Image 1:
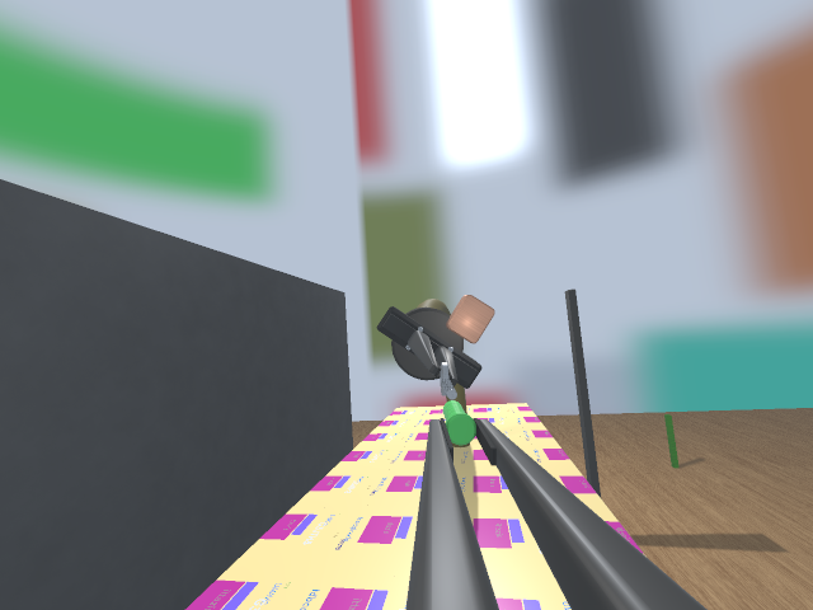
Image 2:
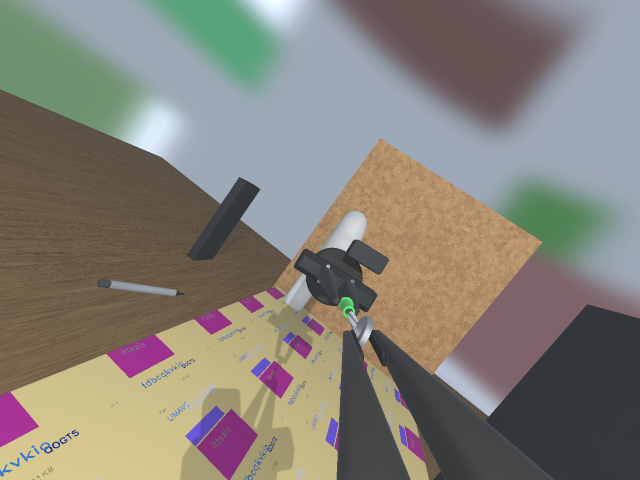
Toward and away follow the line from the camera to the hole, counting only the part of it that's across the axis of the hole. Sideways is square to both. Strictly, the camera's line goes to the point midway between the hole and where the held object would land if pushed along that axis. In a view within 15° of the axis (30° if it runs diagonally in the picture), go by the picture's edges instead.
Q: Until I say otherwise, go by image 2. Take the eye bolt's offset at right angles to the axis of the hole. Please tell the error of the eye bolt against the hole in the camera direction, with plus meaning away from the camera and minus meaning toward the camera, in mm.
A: -3 mm

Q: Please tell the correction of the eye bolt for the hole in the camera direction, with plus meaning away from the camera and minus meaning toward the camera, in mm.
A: +3 mm
